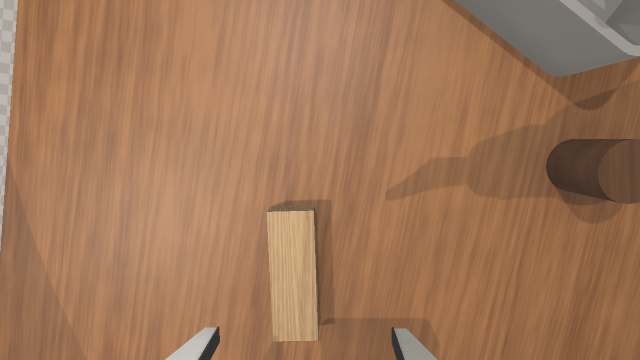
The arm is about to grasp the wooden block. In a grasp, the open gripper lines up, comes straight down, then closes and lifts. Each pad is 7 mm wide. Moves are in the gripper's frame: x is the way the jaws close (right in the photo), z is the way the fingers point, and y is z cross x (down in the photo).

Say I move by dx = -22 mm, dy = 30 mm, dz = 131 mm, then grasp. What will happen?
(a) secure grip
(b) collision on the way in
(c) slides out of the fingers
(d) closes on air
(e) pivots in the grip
d

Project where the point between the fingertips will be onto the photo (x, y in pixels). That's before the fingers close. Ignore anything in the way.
(288, 279)

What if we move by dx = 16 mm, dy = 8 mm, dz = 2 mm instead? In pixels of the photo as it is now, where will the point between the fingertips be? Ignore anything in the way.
(344, 350)

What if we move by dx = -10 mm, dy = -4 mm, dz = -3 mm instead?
(278, 329)

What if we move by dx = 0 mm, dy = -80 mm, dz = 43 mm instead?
(308, 138)

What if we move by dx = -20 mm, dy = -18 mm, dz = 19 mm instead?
(264, 275)

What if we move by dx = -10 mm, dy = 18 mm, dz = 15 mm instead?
(286, 354)

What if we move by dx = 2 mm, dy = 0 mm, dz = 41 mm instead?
(314, 292)

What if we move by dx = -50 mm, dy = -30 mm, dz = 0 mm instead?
(182, 263)
